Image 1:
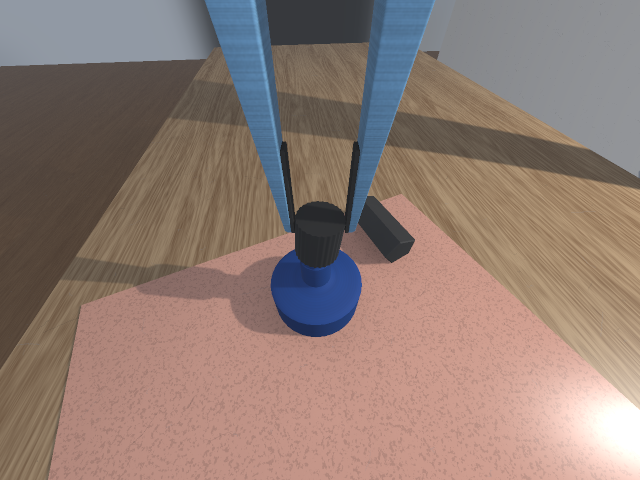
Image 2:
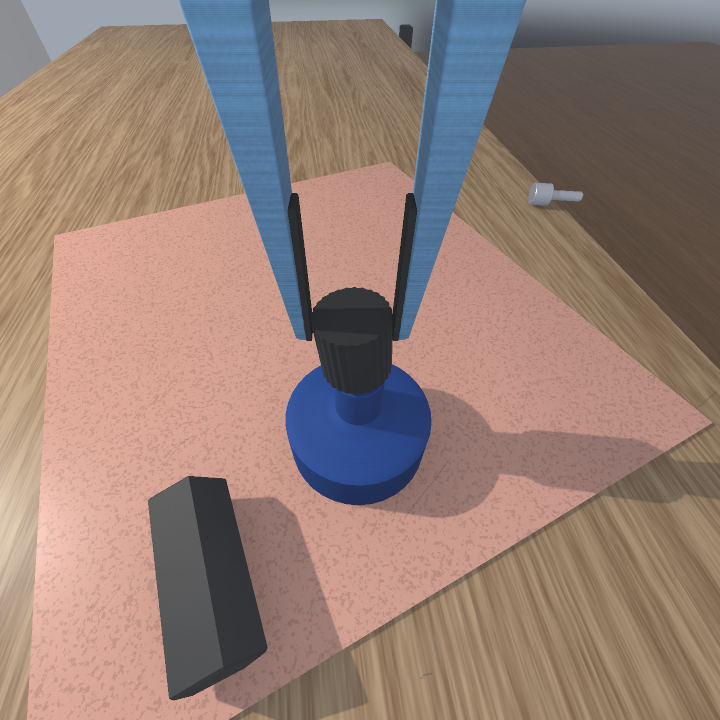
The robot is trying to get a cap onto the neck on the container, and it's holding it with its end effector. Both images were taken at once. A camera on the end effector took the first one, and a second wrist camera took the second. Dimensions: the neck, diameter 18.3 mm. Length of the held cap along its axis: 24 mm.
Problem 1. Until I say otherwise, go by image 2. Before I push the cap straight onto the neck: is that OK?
No. Swing the cap's top 5° right, pivoting on its leading end. Move the cap 0.8 mm right. Then slide it straight on.
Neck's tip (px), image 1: [315, 256]
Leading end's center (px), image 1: [317, 249]
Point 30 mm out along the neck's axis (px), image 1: [314, 218]
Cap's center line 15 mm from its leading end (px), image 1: [319, 231]
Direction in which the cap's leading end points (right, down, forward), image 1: [-0.08, 0.64, 0.76]
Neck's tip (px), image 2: [359, 375]
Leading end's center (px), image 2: [356, 364]
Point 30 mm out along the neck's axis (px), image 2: [360, 313]
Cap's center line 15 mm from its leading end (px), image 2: [353, 335]
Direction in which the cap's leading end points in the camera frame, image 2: [0.08, 0.63, 0.78]
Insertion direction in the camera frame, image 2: [0.00, 0.64, 0.77]
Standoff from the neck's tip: 6.0 mm
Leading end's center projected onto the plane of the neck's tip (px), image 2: [356, 375]
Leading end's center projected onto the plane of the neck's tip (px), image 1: [317, 256]
